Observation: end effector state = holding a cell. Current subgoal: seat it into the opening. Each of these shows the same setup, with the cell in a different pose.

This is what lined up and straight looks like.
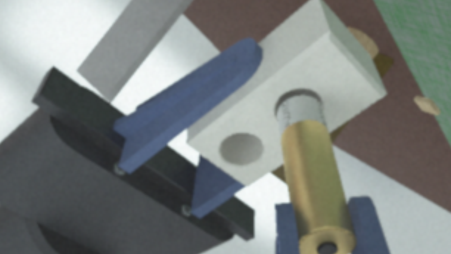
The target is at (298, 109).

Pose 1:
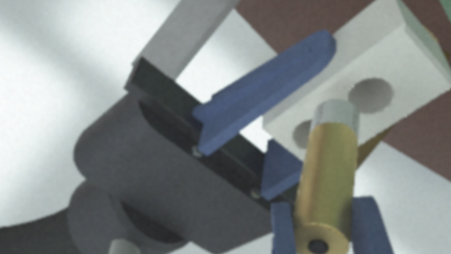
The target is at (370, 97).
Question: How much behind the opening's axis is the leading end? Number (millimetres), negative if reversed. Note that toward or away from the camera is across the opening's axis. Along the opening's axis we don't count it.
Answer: -5.5

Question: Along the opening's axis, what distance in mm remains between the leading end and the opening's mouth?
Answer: 13.1 mm

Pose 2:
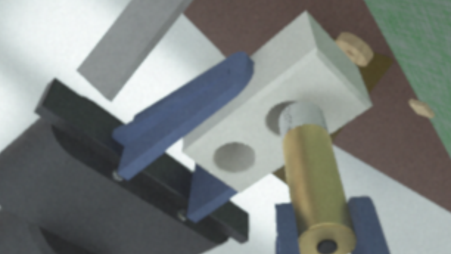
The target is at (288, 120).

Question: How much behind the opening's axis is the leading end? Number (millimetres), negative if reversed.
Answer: -4.1

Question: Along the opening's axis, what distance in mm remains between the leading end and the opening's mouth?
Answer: 6.2 mm

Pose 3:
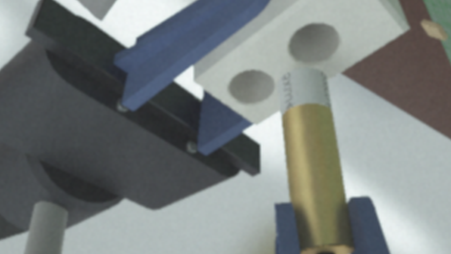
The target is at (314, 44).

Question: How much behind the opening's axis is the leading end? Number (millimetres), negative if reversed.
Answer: 3.7

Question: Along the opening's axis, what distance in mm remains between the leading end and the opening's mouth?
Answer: 10.0 mm

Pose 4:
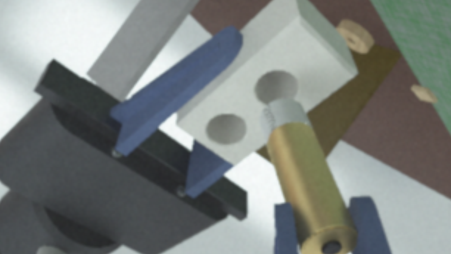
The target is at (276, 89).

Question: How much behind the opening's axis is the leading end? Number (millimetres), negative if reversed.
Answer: -2.2

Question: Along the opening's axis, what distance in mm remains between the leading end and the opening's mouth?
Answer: 17.4 mm

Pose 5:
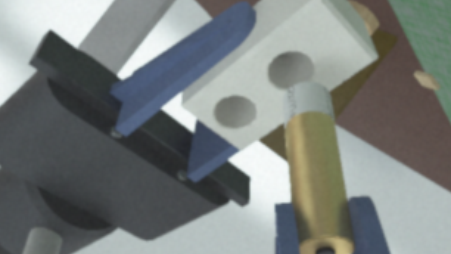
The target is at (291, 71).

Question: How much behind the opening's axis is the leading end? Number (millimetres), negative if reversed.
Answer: 1.3

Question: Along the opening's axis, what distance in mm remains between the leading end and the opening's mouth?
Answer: 12.8 mm

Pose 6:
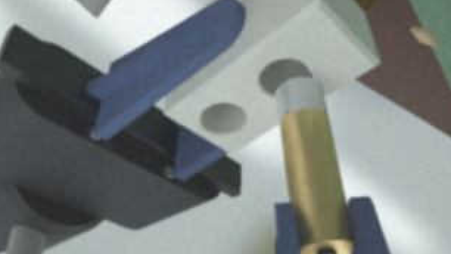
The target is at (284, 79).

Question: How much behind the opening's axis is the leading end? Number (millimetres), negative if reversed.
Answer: 5.8

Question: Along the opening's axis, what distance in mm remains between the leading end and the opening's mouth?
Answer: 0.8 mm

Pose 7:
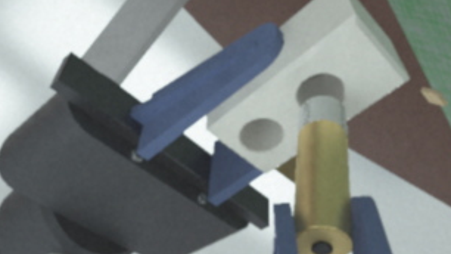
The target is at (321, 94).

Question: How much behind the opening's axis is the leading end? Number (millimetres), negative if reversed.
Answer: 3.8

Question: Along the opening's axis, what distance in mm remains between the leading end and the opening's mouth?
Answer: 4.8 mm
